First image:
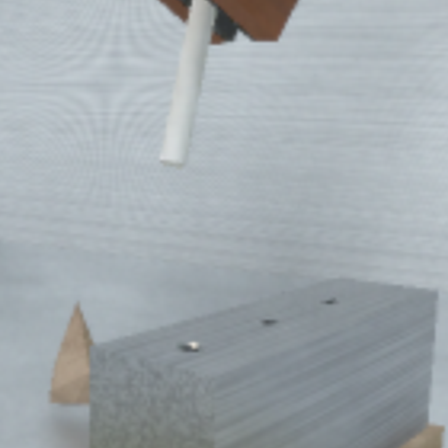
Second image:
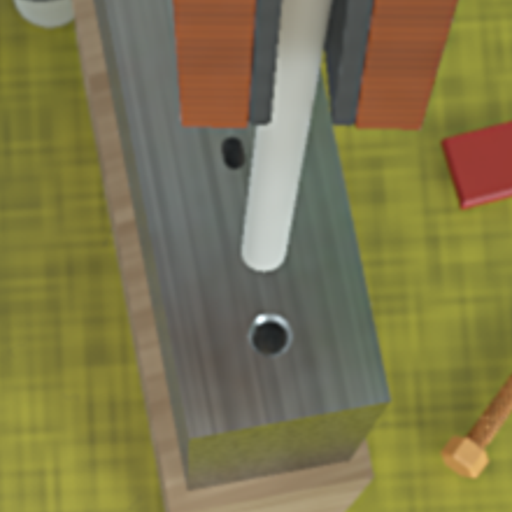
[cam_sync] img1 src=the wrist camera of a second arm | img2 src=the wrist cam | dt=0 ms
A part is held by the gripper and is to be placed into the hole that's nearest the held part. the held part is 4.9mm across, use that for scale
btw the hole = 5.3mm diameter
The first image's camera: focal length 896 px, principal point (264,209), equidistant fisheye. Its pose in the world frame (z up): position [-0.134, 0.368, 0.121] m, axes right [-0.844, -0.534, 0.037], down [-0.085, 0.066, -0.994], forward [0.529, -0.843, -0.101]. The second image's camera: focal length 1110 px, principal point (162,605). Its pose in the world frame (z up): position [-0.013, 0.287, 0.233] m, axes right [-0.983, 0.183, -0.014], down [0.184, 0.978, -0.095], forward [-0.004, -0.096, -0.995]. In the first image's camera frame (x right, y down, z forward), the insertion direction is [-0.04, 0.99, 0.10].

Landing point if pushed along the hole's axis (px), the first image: (168,345)
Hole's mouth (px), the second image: (270,336)
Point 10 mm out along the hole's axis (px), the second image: (276,311)
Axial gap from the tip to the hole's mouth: 34 mm
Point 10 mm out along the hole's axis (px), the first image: (191,295)
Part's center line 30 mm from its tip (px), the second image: (294,52)
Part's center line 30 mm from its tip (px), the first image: (203,10)
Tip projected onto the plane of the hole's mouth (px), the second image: (245,351)
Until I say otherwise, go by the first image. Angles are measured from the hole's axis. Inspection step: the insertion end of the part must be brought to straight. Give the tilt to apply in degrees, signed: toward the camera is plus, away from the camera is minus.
-7°
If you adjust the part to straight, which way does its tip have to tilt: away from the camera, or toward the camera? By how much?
Away from the camera, 7 degrees
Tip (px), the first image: (172,165)
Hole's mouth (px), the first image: (190,347)
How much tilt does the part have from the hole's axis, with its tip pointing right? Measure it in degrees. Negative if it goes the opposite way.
-9
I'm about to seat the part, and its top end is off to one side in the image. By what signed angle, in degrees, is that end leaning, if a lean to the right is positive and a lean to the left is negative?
9°
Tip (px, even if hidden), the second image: (262,255)
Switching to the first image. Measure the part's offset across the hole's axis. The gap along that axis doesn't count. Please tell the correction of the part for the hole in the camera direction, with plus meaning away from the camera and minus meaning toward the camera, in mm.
-1 mm
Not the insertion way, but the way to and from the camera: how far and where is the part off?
1 mm too far from the camera
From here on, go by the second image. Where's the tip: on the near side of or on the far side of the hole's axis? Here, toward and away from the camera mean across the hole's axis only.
Near side
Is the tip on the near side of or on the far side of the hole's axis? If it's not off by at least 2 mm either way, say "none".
Near side
